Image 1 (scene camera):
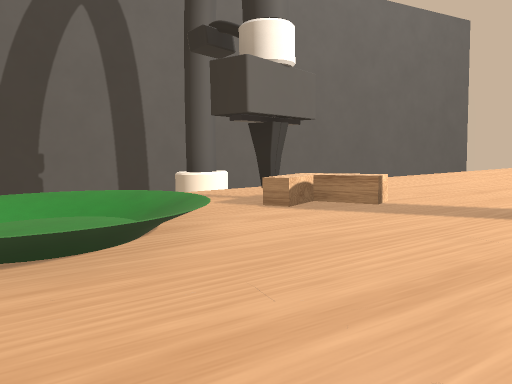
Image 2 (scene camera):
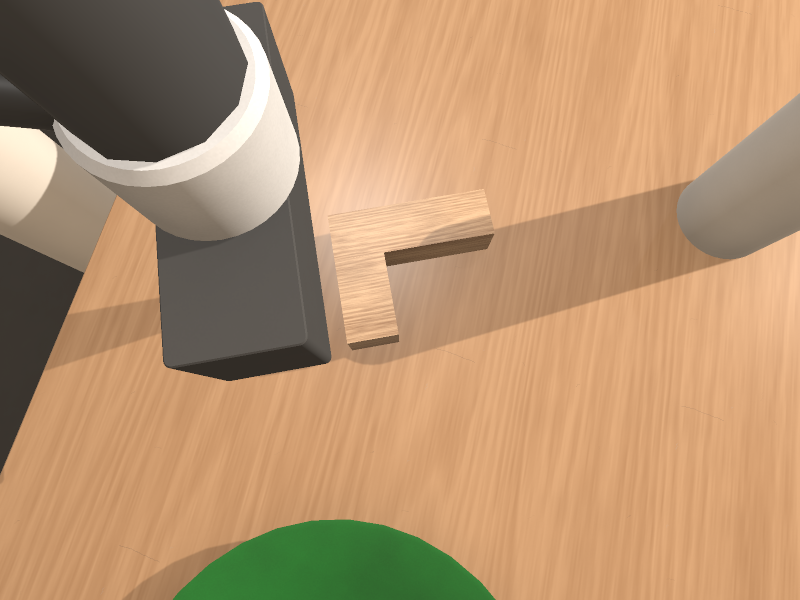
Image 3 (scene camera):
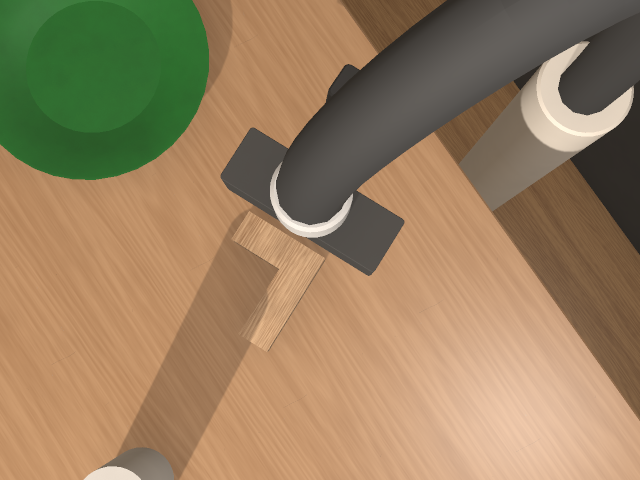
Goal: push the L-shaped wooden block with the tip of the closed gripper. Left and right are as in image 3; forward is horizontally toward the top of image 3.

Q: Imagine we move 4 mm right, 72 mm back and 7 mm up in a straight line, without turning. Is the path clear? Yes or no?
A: No
